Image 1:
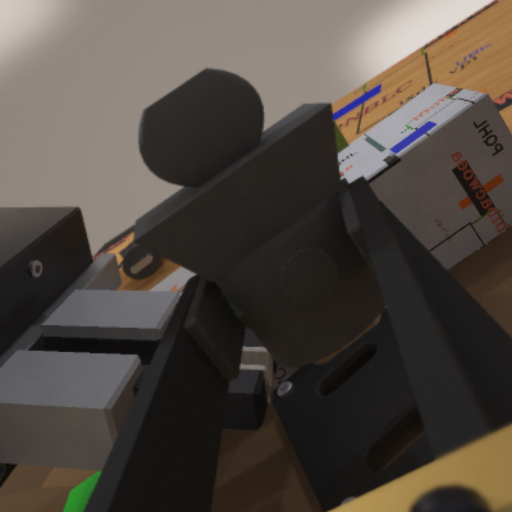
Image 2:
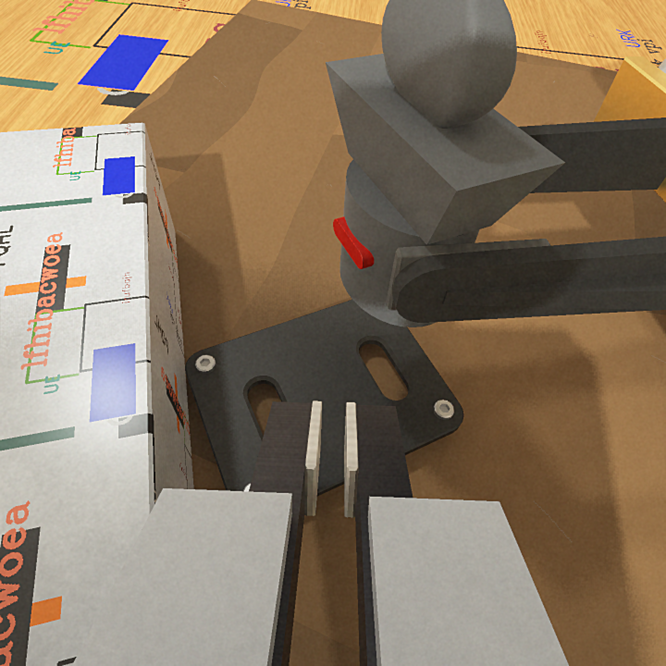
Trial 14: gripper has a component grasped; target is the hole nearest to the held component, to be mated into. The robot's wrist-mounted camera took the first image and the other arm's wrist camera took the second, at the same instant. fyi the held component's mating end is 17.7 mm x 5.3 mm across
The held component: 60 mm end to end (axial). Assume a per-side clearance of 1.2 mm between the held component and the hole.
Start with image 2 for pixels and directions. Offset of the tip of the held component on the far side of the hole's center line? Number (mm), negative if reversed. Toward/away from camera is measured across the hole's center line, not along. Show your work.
Image 2: tip at (392, 296), hole at (383, 367)
Image 1: tip at (347, 338), hole at (400, 432)
Let g be the gap along the axis, d the offset away from image 2's camera, and s the offset to the right in image 2
s ≈ -2.7 mm
In image 2 it looks 16.1 mm out along the axis: 0.54 g + 0.84 d + 0.02 s = 16.1
In image 1 it looks 19.9 mm out along the axis: 0.76 g - 0.43 d - 0.48 s = 19.9
Solving: g = 25.9 mm, d = 2.6 mm
Answer: 2.6
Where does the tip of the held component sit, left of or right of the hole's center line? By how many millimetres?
2.7 mm left
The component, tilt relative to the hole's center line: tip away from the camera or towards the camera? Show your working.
If it were straight, the component would be seen about 41° from end-on
It's seen about 44° from end-on
Its tail end leans 44 - 41 = 3° away from the camera, so its tip points towards the camera
Answer: towards
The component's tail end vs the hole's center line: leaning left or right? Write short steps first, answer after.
Tip at (392, 296)
50 mm back along its center line: (439, 63)
If it were straight, that would be at (451, 71)
The difference has a component of 13.7 px left
At about 6.96 px/mm, that's 13.7 / 6.96 = 2.0 mm
Its tail end leans asin(2.0 / 50) = 2° that way, so its tip points right
Answer: left
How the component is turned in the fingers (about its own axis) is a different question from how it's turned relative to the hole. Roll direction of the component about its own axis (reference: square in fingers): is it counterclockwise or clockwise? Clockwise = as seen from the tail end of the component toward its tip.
counterclockwise
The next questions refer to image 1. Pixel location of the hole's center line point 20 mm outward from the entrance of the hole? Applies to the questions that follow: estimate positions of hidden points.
(349, 370)
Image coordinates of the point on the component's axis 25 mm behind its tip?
(282, 244)
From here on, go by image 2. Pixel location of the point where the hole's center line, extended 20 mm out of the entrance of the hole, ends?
(396, 323)
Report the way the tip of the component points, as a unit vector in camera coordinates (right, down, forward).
[-0.04, 0.62, 0.78]
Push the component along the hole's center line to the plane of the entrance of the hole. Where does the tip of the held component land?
(376, 356)
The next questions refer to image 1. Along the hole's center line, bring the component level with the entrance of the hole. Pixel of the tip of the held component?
(412, 420)
